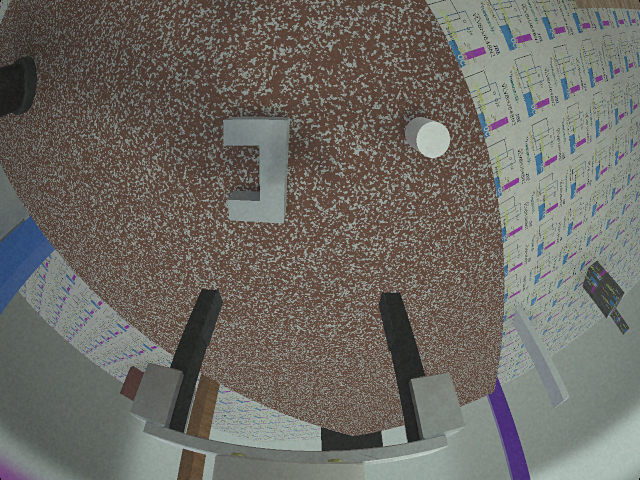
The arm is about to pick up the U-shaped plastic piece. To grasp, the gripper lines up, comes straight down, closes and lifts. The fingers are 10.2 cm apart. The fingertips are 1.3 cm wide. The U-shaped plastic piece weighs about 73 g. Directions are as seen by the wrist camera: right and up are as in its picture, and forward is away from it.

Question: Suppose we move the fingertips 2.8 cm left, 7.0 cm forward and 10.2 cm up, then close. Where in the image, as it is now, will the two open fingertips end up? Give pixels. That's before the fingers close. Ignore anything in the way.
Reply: (224, 170) and (331, 168)

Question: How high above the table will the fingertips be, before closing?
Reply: 0.9 cm

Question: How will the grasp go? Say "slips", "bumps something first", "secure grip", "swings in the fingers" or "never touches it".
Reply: secure grip

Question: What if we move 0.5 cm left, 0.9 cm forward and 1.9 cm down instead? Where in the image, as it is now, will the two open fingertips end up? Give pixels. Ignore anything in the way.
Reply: (221, 317) and (369, 321)

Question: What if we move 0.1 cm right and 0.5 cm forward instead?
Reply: (224, 294) and (380, 296)

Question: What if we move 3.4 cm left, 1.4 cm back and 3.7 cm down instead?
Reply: (173, 348) and (326, 362)

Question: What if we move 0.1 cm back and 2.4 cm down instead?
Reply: (223, 330) and (378, 333)

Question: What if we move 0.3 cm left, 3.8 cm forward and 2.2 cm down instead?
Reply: (237, 311) and (364, 313)

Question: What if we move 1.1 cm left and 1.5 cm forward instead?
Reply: (214, 290) and (358, 293)

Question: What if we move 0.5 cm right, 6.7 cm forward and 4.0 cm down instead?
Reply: (256, 322) and (366, 323)

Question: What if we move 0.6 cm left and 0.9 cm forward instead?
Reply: (217, 292) and (368, 295)
